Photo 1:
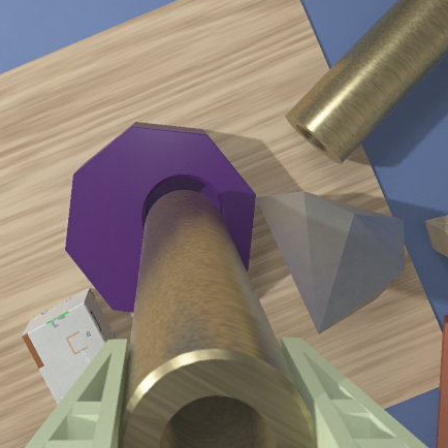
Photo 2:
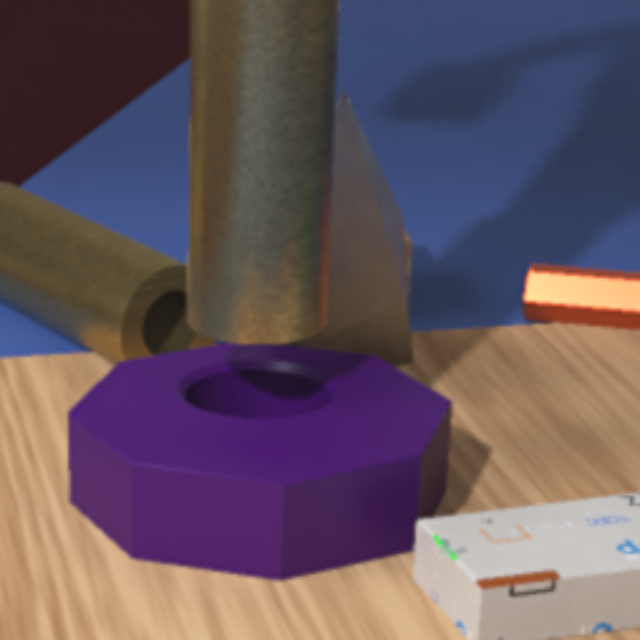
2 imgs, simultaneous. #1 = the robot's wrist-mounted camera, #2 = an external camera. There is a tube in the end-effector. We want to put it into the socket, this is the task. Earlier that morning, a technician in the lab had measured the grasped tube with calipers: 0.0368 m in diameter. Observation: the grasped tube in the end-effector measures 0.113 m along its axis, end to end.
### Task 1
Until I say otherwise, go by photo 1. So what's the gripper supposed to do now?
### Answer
It's lined up and straight, so guide it straight in.
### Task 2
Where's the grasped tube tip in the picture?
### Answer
(184, 229)
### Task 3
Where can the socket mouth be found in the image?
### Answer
(184, 216)
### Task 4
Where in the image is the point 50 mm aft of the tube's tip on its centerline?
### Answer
(192, 283)
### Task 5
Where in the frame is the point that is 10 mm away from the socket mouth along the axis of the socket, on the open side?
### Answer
(185, 223)
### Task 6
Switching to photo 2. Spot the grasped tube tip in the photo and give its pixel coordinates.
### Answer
(256, 321)
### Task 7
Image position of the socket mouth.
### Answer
(257, 388)
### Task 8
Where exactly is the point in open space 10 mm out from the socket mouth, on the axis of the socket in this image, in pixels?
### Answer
(258, 353)
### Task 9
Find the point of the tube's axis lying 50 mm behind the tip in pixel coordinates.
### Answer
(261, 133)
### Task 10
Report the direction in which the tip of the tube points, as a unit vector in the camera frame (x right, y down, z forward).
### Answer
[0.02, 0.89, 0.45]
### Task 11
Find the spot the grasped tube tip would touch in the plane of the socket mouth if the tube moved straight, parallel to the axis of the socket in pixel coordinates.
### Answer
(255, 389)
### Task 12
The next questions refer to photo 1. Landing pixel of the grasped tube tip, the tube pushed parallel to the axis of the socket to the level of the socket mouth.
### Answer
(182, 215)
